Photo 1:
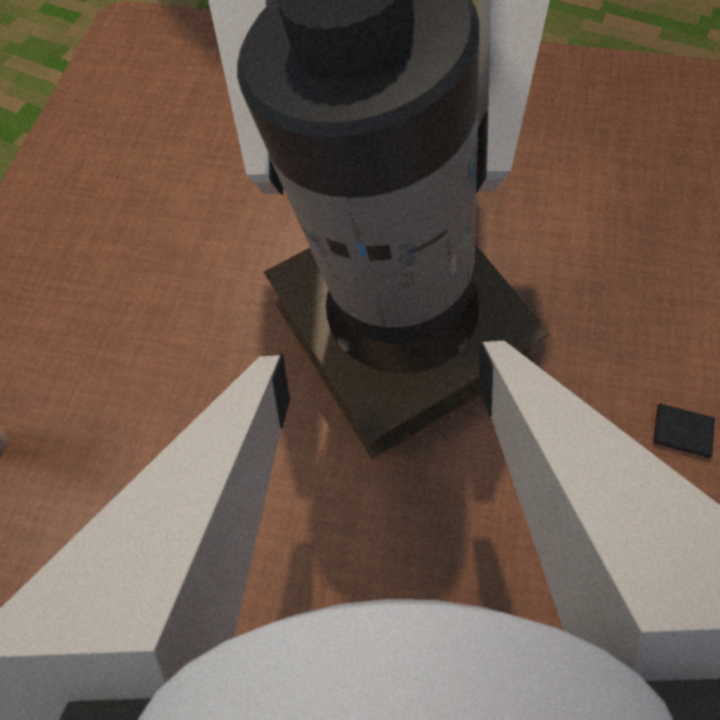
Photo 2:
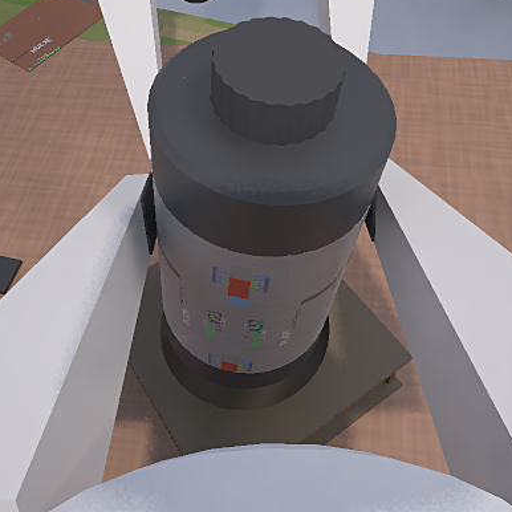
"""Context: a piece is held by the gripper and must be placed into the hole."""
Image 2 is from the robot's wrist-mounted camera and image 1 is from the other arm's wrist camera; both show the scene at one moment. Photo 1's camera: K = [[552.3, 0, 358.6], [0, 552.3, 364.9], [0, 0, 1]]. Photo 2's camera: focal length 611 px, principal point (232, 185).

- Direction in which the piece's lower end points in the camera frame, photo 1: [0.18, 0.39, 0.90]
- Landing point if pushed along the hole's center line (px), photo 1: (401, 298)
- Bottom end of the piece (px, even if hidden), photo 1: (402, 282)
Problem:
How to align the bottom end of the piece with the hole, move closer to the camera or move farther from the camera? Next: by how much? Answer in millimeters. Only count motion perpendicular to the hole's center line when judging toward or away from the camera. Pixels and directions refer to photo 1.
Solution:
2.1 mm closer
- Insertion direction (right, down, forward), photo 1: [0.05, 0.39, 0.92]
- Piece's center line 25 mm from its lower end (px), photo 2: (247, 280)
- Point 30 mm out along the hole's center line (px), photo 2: (238, 287)
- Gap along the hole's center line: 13.6 mm
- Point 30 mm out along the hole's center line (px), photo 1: (403, 264)
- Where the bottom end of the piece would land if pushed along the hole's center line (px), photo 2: (244, 329)
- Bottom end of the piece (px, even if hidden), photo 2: (242, 313)
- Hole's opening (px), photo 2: (244, 324)
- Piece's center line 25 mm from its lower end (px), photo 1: (395, 246)
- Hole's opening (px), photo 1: (401, 303)
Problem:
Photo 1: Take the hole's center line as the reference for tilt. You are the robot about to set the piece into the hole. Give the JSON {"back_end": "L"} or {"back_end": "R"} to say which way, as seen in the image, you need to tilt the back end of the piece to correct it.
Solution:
{"back_end": "R"}
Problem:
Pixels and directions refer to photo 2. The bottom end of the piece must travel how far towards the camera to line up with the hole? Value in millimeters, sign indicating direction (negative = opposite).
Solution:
-2.1
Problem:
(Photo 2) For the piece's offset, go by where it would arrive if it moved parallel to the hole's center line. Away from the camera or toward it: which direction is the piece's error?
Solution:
Toward the camera.
